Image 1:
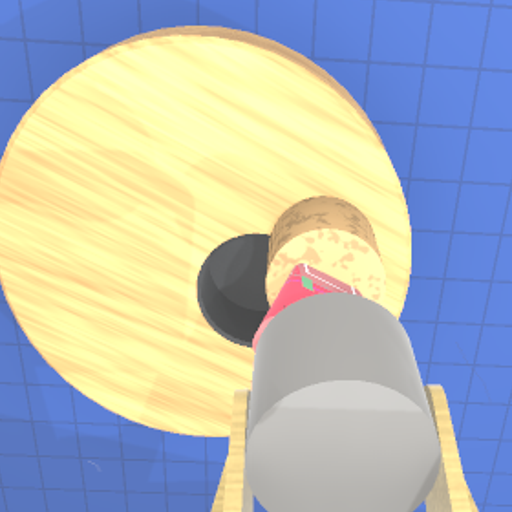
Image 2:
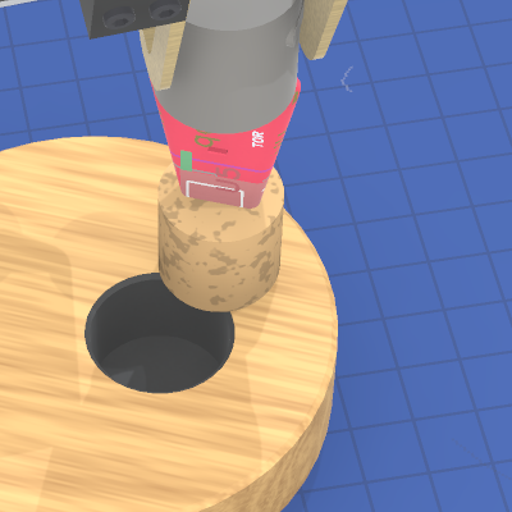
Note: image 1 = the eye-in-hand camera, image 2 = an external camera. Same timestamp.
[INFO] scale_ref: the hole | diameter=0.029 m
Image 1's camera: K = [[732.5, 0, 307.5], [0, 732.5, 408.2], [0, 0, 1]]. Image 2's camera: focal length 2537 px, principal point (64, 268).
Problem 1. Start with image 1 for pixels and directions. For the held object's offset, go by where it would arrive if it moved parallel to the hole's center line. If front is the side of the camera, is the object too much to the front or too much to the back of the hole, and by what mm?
Too much to the front, 12.9 mm.
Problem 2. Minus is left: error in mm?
15.5 mm
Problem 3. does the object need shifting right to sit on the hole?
no
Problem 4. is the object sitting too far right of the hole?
yes
